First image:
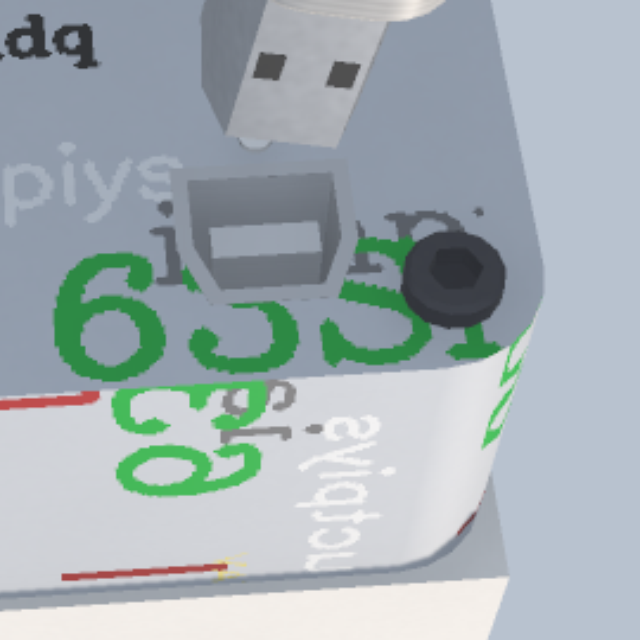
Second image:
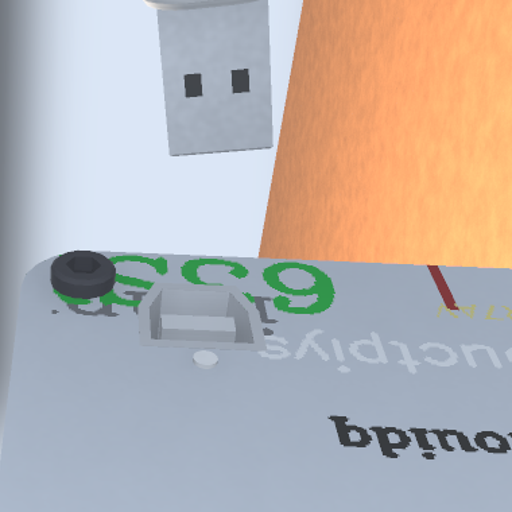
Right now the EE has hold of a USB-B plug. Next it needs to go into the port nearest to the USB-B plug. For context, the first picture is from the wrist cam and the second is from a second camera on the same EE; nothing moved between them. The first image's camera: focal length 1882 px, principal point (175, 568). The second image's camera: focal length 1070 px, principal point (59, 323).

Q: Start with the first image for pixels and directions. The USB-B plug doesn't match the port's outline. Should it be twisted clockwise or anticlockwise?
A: anticlockwise
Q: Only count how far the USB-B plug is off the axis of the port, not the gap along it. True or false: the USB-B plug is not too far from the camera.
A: True
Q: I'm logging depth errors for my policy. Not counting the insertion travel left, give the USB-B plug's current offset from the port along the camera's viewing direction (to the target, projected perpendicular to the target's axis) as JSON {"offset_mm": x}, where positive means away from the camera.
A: {"offset_mm": -2.8}
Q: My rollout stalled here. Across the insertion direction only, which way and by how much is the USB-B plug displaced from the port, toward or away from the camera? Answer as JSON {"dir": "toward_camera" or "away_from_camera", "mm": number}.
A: {"dir": "toward_camera", "mm": 2.8}
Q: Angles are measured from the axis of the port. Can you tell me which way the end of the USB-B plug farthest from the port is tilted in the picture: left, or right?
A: Right
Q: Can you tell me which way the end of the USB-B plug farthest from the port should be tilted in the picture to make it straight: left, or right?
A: Left
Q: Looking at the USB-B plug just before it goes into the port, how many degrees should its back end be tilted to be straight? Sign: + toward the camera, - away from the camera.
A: -2°
